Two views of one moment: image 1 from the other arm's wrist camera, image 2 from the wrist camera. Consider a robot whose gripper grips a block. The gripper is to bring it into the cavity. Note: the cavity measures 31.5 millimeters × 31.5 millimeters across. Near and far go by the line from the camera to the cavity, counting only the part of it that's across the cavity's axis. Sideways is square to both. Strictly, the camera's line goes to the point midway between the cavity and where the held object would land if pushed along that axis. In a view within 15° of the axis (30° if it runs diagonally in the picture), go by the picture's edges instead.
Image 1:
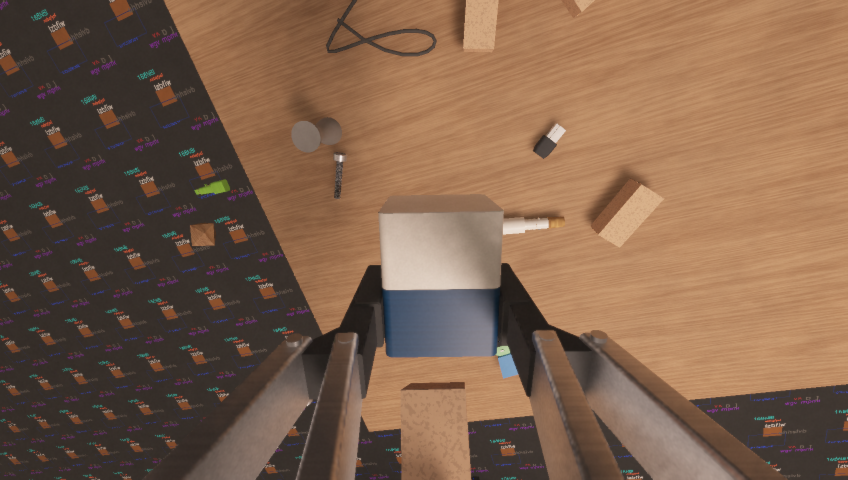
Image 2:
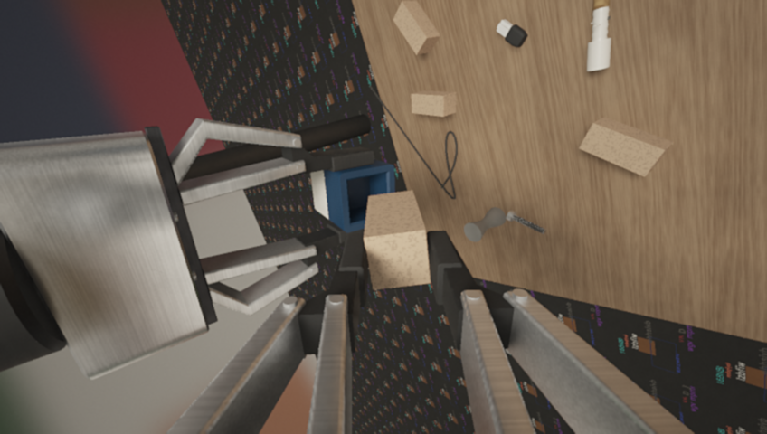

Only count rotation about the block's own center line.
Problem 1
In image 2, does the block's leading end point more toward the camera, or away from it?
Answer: away
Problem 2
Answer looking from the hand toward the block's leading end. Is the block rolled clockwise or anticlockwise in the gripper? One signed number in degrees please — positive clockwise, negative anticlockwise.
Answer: -6
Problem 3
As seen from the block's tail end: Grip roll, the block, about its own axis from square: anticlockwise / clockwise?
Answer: anticlockwise
